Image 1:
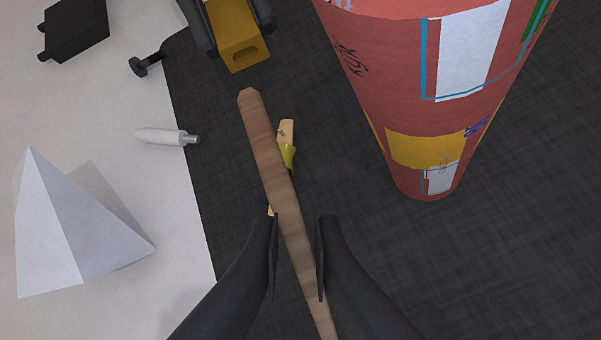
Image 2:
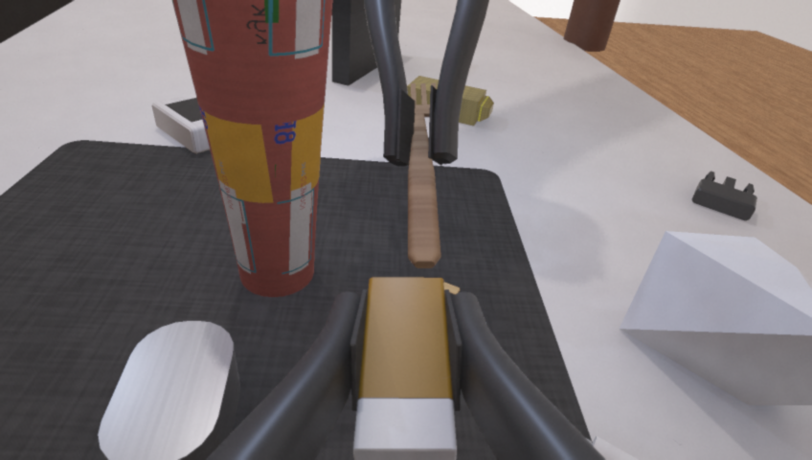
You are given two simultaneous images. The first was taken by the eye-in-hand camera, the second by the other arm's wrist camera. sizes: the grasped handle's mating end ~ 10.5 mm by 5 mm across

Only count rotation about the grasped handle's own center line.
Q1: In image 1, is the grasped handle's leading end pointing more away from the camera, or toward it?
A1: away
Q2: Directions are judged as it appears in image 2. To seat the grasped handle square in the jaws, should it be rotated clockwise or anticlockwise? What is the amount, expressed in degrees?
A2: 13° anticlockwise
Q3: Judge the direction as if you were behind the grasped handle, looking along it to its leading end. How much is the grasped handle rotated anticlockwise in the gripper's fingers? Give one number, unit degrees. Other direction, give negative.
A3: 13
